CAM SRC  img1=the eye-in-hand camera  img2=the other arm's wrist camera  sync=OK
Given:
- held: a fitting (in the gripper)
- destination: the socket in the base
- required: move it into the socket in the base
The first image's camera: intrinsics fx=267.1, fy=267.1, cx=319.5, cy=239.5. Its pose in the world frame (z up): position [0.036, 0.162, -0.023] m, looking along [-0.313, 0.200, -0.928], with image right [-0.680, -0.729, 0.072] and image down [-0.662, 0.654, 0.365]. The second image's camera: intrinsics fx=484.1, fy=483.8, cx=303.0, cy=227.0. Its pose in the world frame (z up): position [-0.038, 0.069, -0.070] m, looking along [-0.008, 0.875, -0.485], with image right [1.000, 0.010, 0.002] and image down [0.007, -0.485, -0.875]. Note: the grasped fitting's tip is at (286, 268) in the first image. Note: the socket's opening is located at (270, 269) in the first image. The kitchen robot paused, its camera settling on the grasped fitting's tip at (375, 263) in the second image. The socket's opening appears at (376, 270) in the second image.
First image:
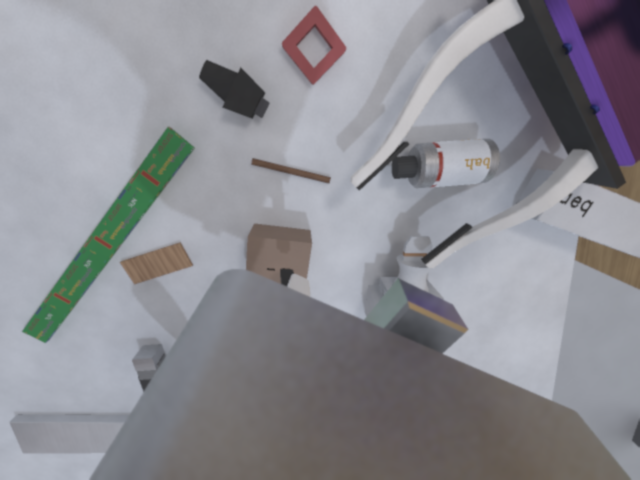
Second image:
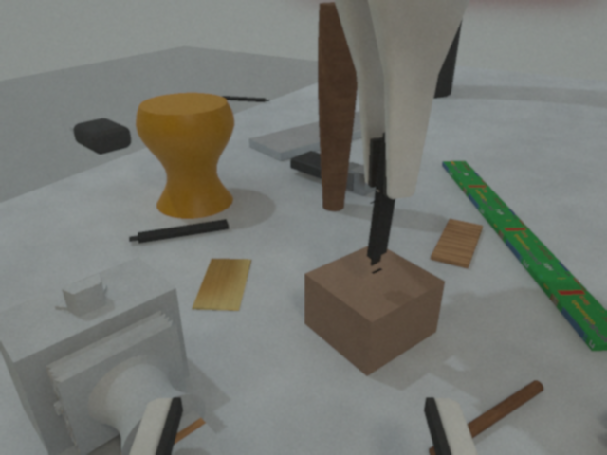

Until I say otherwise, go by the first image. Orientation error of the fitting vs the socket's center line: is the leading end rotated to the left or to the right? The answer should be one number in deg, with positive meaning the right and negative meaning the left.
-4.8
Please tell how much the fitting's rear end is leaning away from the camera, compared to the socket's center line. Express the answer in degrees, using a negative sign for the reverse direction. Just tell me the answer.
-8.4
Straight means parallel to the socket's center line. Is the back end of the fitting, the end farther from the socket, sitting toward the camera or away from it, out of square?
Toward the camera
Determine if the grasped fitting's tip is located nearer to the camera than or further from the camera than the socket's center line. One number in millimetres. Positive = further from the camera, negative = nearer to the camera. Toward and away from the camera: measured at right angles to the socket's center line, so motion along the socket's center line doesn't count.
-8
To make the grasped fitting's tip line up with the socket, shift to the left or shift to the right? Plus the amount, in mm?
Left, 9 mm
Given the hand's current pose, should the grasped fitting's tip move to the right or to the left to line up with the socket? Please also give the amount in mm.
Left, 9 mm
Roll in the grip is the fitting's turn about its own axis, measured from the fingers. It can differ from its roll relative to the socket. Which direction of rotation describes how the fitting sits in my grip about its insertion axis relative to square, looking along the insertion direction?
Counterclockwise
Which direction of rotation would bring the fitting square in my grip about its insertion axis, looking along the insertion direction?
Clockwise
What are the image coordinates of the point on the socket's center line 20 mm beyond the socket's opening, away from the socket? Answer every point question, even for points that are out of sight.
(267, 285)
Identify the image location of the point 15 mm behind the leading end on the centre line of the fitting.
(287, 278)
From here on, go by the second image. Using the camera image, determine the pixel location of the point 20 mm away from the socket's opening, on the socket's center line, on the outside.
(380, 227)
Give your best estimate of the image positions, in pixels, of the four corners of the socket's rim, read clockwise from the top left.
(371, 272), (380, 268), (382, 269), (373, 273)
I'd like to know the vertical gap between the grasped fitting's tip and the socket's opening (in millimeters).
11 mm
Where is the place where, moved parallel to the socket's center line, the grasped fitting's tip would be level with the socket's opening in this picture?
(373, 288)
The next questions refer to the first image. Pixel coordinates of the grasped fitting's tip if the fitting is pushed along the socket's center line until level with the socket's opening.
(286, 260)
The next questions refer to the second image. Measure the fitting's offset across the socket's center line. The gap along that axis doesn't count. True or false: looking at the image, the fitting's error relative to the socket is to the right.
False
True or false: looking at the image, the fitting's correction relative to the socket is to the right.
True
